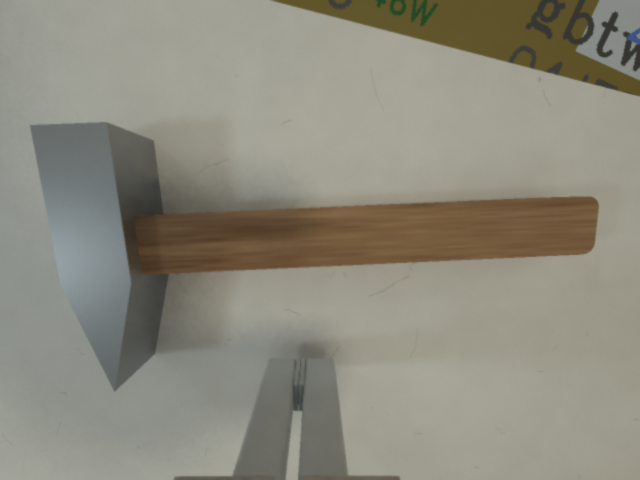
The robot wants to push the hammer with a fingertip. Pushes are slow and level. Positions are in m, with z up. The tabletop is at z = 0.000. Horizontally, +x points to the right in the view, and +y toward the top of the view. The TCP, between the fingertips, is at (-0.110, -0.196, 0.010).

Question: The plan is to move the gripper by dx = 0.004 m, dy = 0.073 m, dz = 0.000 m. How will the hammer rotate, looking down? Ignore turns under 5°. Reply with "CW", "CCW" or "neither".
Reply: CCW

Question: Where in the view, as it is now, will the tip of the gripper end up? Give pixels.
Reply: (308, 208)

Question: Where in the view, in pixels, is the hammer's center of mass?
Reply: (143, 236)
